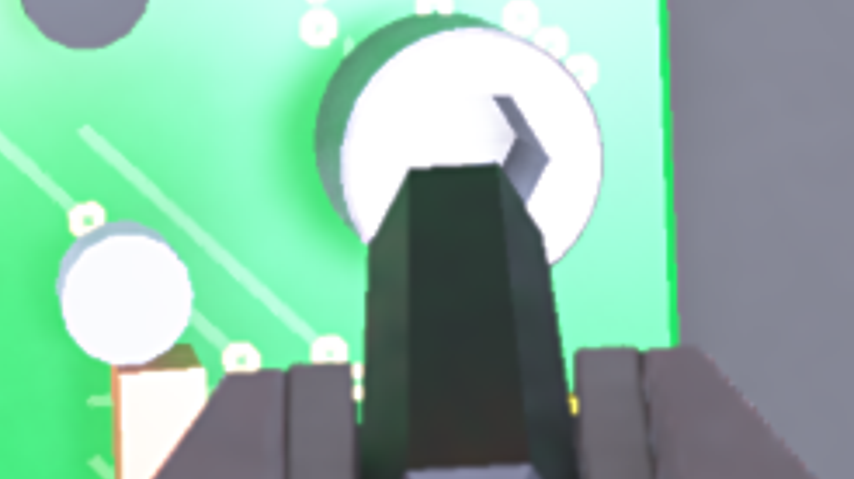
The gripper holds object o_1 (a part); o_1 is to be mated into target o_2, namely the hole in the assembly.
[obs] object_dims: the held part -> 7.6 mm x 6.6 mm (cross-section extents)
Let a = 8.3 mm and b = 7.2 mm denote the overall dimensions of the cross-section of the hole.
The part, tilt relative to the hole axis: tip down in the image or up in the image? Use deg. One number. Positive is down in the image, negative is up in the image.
-7
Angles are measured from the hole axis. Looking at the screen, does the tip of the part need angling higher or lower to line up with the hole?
Lower
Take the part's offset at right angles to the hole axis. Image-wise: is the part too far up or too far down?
Too far up
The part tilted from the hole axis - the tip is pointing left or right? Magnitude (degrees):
10° right
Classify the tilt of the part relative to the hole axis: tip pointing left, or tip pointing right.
right
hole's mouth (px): (475, 163)
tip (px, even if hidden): (456, 235)
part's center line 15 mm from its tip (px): (462, 348)
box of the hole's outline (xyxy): [402, 93, 548, 234]
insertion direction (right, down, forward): [-0.18, 0.02, 0.98]
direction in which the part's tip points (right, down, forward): [-0.01, -0.10, 0.99]
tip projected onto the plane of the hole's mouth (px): (354, 147)
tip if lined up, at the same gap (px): (602, 254)
